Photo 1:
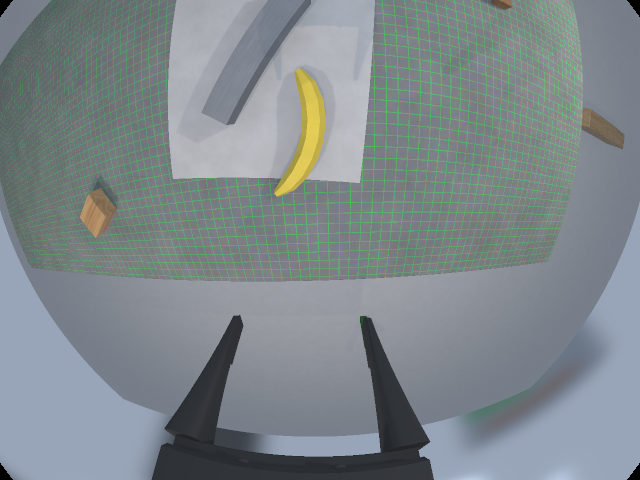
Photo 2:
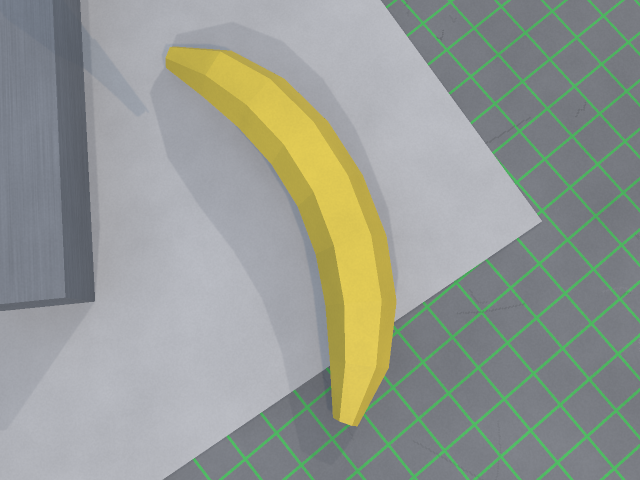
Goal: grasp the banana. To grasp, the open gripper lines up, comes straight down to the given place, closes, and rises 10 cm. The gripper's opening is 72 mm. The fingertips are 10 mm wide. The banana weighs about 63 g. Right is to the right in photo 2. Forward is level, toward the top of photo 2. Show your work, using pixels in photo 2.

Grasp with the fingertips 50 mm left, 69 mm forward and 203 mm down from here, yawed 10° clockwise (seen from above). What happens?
Open fingertips: [247, 234] and [410, 151]
Their height above the table: 9 mm
Way in: clear.
The fingers overlap it by 15 mm from their tips.
Width at the pads: 28 mm
Once gripped, the pads press on it head-on.
Weight: about 63 g
Center of mass: [311, 200], 8 mm horizontally from the middle of where it's gripped
The pads can hold that.
Answer: It's held firmly, and lifts cleanly.
